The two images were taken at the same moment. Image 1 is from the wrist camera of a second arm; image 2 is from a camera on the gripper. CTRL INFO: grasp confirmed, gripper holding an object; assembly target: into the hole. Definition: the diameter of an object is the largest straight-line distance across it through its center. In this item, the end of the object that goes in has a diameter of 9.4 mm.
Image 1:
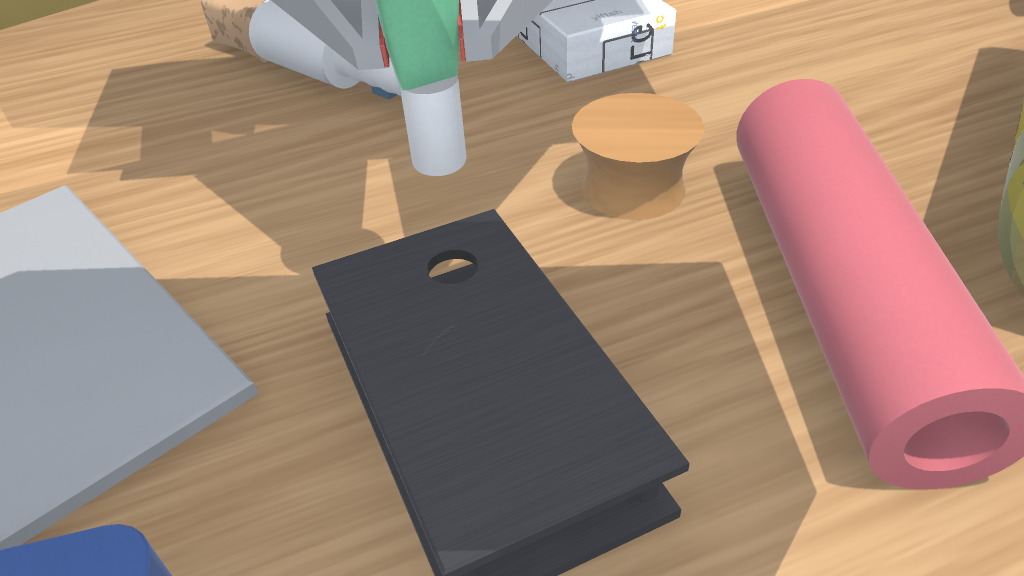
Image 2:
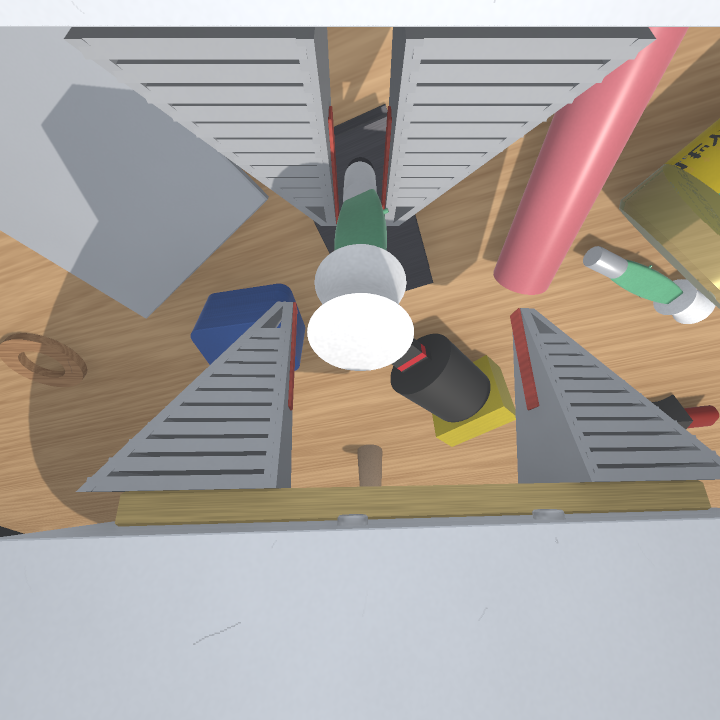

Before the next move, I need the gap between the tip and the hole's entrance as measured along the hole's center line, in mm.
19.6 mm
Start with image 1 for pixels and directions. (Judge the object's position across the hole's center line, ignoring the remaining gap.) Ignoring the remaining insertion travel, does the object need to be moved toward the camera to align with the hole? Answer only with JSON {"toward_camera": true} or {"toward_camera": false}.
{"toward_camera": true}
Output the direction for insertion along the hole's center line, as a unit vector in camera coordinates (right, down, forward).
[0.05, 0.73, 0.68]
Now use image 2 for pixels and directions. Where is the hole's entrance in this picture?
x=360, y=172
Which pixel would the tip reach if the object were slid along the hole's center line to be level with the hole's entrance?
x=359, y=155
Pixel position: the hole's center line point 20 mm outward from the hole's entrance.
x=360, y=195
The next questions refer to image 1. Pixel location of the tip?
x=439, y=161
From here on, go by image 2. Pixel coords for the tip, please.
x=360, y=177
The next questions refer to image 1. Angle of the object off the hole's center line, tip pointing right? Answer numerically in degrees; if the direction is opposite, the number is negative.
0.0
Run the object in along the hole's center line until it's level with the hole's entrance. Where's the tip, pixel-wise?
x=451, y=248
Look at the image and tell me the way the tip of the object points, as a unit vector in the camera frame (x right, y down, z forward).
[0.05, 0.73, 0.68]
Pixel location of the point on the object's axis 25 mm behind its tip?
x=420, y=21
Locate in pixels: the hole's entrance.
x=452, y=266
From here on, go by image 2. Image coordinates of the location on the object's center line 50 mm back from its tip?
x=360, y=271
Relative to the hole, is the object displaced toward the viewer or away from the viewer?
Toward the viewer
